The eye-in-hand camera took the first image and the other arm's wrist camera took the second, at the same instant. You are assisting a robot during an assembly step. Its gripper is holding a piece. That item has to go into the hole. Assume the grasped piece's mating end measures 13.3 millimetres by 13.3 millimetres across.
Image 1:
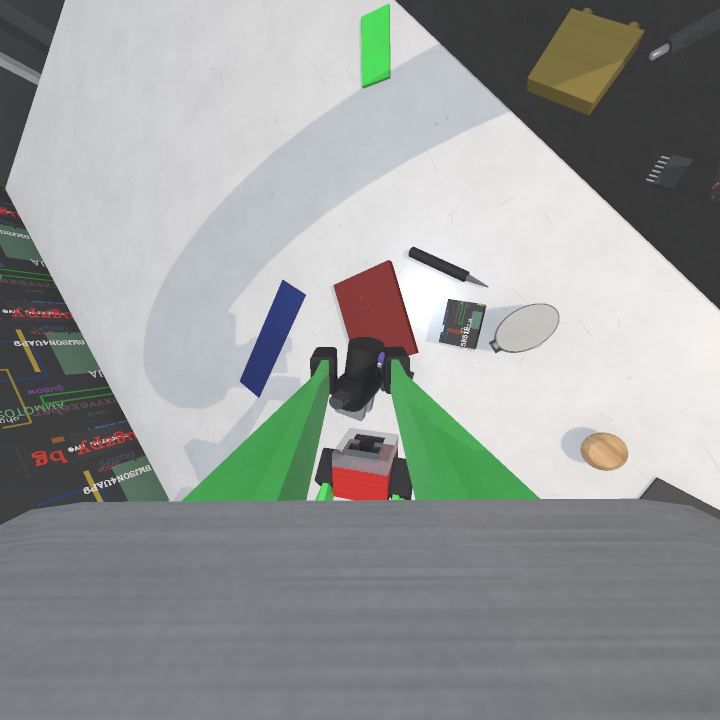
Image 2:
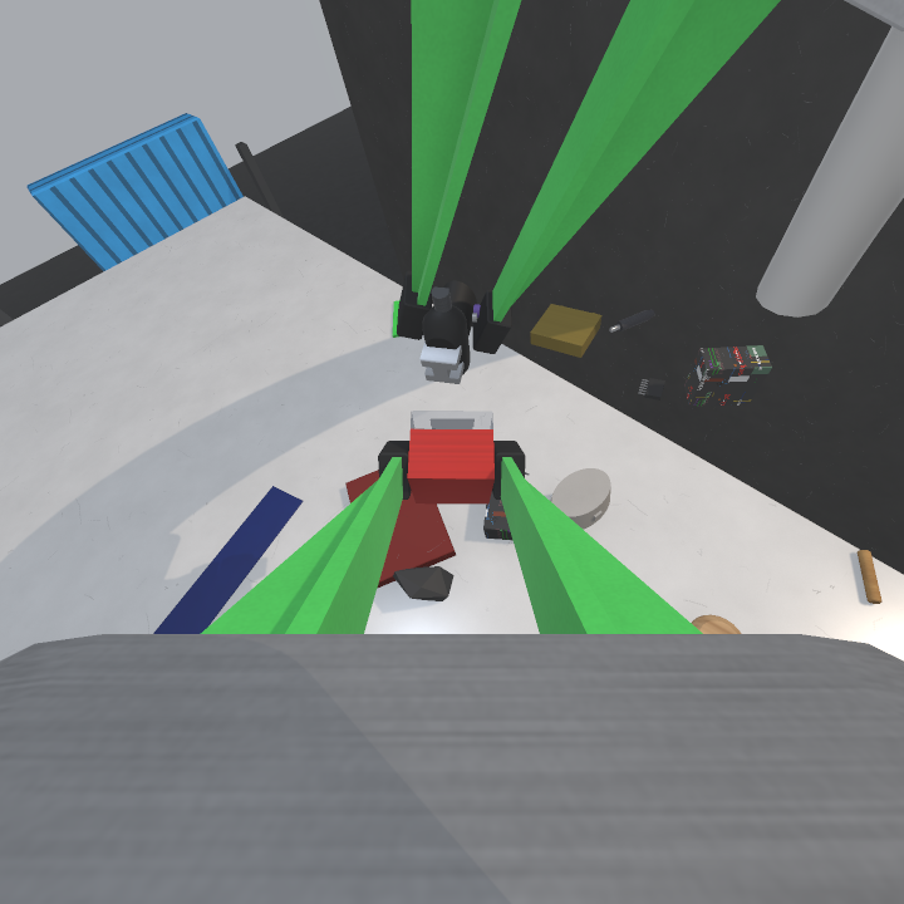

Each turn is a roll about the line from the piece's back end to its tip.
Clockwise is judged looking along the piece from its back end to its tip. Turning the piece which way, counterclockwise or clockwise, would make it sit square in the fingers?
Counterclockwise
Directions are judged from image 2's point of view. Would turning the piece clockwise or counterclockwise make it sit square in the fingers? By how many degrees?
Clockwise, 23°
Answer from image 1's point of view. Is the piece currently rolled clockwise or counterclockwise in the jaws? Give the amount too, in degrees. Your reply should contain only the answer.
Clockwise, 23°
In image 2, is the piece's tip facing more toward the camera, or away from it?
Toward
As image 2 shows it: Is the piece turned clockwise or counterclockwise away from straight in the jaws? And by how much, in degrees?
Counterclockwise, 23°
